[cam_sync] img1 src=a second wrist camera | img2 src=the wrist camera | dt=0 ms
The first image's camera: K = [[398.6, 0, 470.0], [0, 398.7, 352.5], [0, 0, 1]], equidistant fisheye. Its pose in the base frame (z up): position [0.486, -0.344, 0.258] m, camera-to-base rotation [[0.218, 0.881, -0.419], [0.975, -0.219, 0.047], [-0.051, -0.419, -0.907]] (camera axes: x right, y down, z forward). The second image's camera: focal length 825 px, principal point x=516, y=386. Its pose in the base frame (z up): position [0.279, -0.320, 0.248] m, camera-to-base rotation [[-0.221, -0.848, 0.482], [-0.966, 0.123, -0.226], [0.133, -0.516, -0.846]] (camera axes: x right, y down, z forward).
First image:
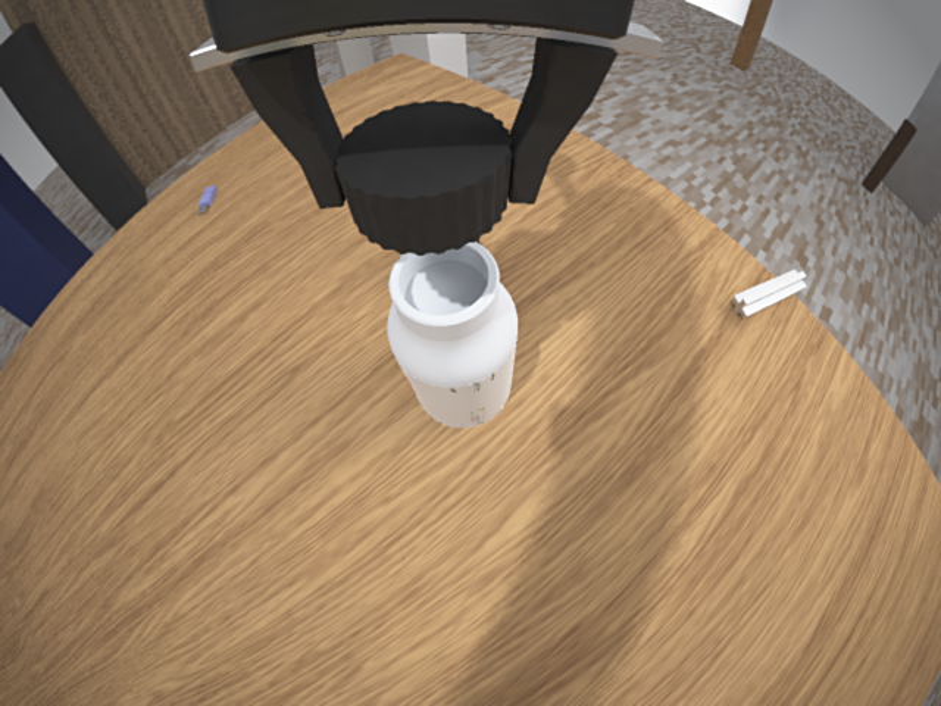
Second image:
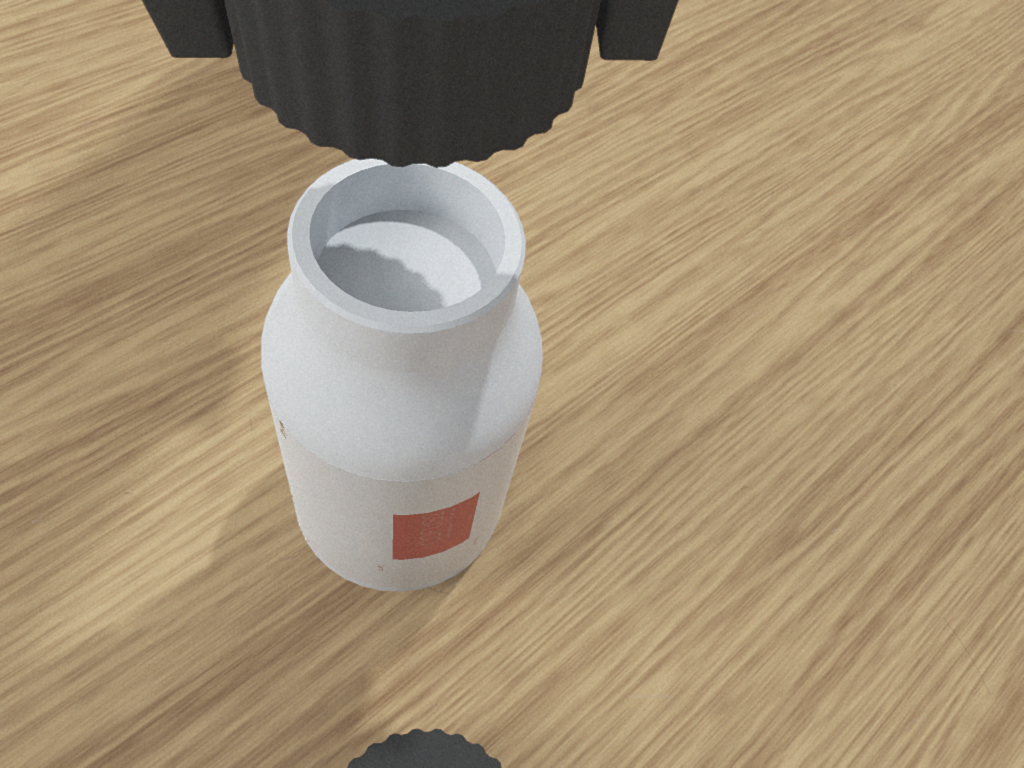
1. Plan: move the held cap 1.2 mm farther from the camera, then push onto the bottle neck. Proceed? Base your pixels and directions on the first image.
No. That move goes the wrong way. Shift the held cap 1.2 mm closer to the camera. Then guide it straight on.

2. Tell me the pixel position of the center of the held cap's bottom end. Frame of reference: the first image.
x=429, y=196

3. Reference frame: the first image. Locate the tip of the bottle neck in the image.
x=443, y=276

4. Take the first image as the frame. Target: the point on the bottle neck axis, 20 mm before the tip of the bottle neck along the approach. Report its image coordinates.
x=437, y=245

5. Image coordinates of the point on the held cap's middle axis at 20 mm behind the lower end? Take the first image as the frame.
x=422, y=147

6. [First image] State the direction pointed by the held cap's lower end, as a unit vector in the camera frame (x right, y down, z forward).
[0.02, 0.44, 0.90]

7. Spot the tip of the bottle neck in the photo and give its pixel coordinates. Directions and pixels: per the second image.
x=409, y=233

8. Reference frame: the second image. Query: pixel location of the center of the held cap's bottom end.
x=415, y=41

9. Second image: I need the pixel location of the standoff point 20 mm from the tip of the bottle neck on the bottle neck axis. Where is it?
x=411, y=156

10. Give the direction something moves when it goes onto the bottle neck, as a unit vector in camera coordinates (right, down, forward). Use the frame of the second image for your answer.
[-0.13, 0.52, 0.85]

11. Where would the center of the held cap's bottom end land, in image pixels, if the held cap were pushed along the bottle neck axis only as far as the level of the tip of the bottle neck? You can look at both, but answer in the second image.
x=408, y=237

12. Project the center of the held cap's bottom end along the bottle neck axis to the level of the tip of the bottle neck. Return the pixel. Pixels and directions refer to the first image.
x=443, y=273

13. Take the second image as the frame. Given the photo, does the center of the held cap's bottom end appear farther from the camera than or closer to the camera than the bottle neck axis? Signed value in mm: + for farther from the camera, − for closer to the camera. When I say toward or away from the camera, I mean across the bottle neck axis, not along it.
-1.2

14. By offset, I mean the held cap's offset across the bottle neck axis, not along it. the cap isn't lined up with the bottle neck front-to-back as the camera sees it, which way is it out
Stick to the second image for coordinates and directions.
forward, toward the camera
